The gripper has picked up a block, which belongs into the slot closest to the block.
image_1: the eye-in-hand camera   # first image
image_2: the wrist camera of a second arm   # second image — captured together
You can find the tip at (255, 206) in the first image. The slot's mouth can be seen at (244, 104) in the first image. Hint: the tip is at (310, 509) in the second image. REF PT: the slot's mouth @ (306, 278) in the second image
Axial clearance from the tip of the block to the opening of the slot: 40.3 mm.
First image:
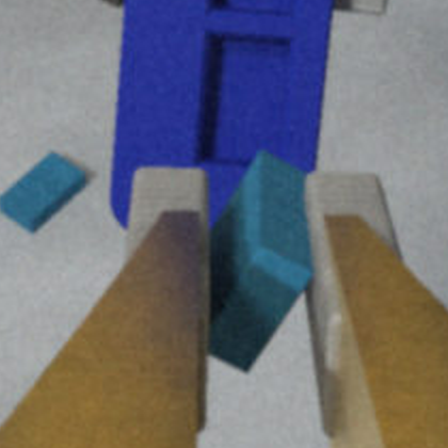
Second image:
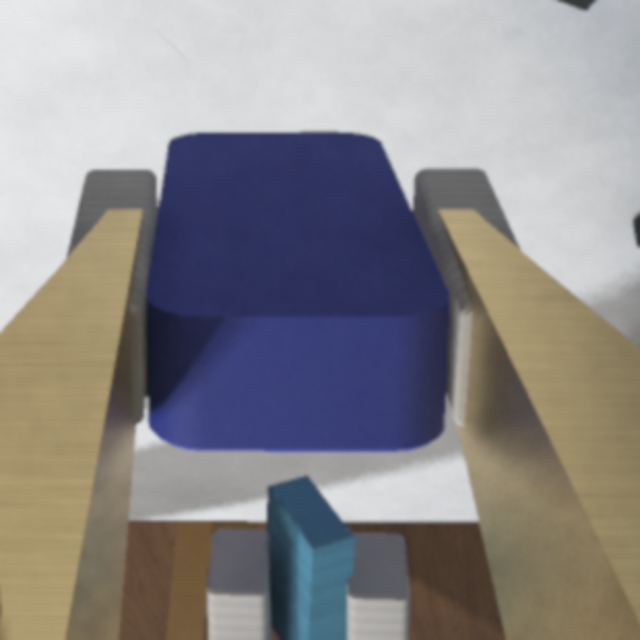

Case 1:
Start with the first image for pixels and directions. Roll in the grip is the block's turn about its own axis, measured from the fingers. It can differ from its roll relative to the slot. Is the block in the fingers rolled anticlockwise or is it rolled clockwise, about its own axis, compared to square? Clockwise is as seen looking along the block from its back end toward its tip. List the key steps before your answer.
Across its tip, its midline runs from (232, 194) to (279, 218)
Square in the fingers, that would run from (228, 205) to (282, 207)
So it's rolled about 28° clockwise
Final answer: Clockwise

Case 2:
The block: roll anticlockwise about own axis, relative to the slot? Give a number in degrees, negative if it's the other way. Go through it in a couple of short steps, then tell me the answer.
Across its tip, its midline runs from (232, 194) to (279, 218)
Matched to the slot, that would run from (228, 203) to (282, 209)
So it's rolled about 24° clockwise
Final answer: -24

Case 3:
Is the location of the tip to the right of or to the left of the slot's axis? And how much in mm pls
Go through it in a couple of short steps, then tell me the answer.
Tip at (255, 206), slot at (244, 104)
Gap along the axis ≈ 40.3 mm
Pushed straight in, it lands at (249, 133)
Its miss has a component of 5.5 px to the right
Scale that way ≈ 6.13 px/mm
Offset = 5.5 / 6.13 = 0.9 mm
Final answer: Right, 0.9 mm

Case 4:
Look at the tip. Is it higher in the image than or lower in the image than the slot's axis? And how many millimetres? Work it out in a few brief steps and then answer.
Tip at (255, 206), slot at (244, 104)
Gap along the axis ≈ 40.3 mm
Pushed straight in, it lands at (249, 133)
Its miss has a component of 29.1 px toward the bottom of the picture
Scale that way ≈ 5.96 px/mm
Offset = 29.1 / 5.96 = 4.9 mm
Final answer: Lower, 4.9 mm

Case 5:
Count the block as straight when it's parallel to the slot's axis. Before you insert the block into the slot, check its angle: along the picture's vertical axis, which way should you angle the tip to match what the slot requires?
Down

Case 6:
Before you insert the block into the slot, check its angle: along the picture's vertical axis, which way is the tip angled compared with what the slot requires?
Up

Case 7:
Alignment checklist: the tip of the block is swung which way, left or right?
right

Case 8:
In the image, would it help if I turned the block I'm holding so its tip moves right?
No

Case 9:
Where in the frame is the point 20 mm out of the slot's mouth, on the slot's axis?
(246, 134)

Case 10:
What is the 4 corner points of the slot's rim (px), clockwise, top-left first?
(210, 36), (291, 43), (278, 171), (198, 164)

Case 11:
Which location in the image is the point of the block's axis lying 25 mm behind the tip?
(253, 301)

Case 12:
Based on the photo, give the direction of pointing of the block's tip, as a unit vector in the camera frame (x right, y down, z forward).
[0.07, -0.35, 0.93]

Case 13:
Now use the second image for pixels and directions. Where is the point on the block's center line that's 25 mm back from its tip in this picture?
(304, 631)

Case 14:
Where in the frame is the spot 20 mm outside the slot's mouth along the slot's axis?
(304, 404)

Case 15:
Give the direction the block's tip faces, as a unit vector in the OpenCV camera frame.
[0.00, -0.93, -0.38]

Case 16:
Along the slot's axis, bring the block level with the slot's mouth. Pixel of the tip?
(312, 267)

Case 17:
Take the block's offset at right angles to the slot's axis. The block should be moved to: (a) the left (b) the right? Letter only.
a

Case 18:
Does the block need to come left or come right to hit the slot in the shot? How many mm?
Left, 1.0 mm
